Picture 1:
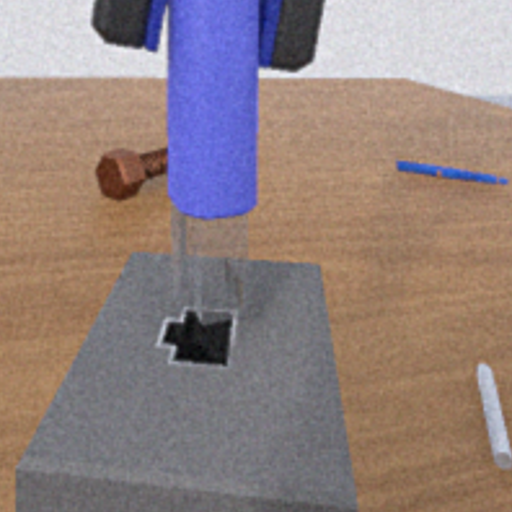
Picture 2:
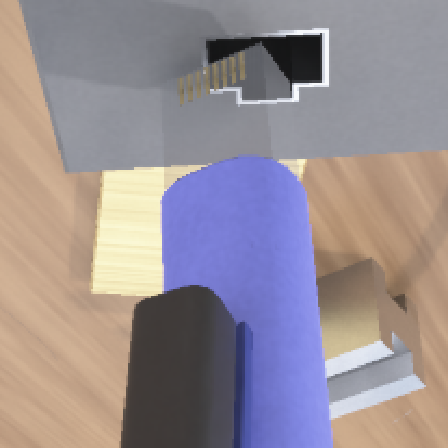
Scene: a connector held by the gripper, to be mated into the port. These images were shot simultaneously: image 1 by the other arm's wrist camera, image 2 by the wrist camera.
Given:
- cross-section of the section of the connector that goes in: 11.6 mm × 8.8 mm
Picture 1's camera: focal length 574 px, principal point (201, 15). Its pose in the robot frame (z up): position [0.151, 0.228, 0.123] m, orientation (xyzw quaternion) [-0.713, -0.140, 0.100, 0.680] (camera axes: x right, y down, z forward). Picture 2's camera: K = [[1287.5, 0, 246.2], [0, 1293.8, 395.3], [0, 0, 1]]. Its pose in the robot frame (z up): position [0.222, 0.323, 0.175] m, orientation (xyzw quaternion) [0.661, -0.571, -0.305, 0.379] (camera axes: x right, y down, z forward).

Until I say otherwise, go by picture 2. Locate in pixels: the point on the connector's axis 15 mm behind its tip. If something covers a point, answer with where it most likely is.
(233, 197)

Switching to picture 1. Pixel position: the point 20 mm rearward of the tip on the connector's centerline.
(211, 165)

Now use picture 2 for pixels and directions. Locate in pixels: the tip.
(225, 81)

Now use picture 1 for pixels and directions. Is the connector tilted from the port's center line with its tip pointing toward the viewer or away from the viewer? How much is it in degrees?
Away, 1.5°

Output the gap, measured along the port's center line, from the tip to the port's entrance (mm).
2.9 mm

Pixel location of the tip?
(212, 298)

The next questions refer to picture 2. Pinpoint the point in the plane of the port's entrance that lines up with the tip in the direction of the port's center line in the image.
(224, 60)

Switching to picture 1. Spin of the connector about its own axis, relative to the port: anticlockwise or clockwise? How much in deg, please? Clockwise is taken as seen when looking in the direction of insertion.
Anticlockwise, 24.3°

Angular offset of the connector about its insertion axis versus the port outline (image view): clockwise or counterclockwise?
counterclockwise

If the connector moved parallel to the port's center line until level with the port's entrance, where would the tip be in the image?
(212, 318)

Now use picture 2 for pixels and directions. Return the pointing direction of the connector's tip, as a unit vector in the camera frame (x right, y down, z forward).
[-0.06, -0.87, 0.49]

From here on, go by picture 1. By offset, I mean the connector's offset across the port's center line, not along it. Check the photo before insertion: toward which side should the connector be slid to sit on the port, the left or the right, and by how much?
The left, 1.0 mm

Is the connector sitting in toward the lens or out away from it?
out

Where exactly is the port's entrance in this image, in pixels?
(205, 335)

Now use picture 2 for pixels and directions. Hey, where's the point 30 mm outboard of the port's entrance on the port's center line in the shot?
(279, 301)

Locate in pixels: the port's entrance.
(265, 61)
